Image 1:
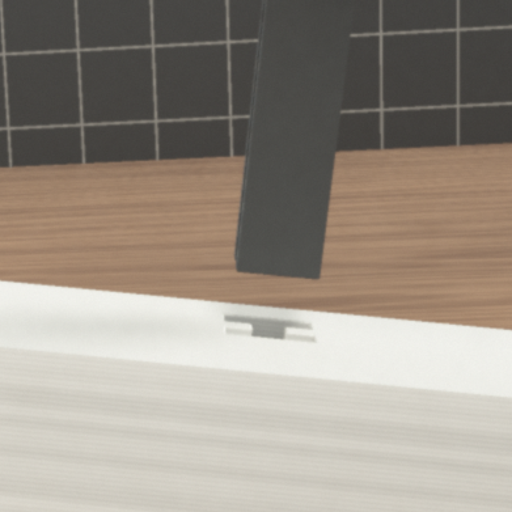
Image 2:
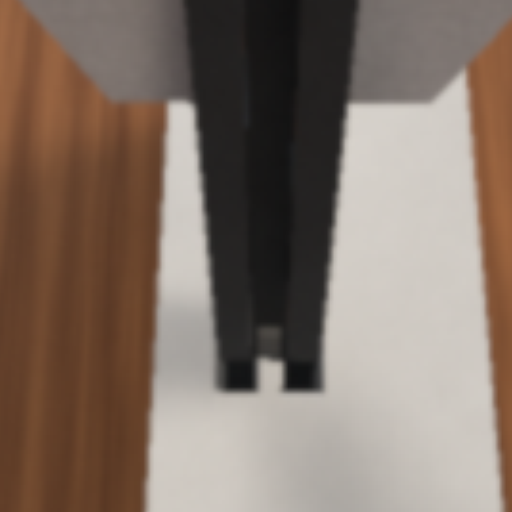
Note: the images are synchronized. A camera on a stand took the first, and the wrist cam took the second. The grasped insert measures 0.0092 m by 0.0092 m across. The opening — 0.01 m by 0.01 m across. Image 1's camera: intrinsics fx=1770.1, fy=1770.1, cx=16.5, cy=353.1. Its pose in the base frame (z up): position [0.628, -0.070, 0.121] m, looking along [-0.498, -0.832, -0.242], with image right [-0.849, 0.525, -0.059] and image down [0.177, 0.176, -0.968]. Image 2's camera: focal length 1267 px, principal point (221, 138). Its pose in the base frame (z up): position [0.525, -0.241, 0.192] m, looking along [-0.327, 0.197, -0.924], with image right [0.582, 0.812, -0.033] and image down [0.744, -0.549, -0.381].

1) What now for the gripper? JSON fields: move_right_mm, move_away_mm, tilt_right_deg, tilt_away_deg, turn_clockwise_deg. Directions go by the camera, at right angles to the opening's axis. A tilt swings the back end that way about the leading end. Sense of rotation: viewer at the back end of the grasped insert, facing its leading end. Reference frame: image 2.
{"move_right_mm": 0.1, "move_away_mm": 0.0, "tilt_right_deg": 0, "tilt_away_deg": 0, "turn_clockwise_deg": 0}
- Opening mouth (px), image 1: (268, 327)
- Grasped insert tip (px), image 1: (275, 268)
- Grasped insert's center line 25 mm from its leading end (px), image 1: (302, 45)
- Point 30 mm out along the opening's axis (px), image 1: (299, 63)
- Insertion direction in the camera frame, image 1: [-0.08, 0.96, 0.25]
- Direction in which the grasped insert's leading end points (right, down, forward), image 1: [-0.08, 0.96, 0.25]
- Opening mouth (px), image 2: (269, 340)
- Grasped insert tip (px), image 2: (269, 312)
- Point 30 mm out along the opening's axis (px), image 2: (271, 192)
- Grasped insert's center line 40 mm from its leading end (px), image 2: (270, 66)
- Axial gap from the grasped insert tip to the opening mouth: 7 mm
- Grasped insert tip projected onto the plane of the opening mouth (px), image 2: (269, 340)
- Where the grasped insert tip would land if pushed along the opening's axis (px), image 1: (268, 327)
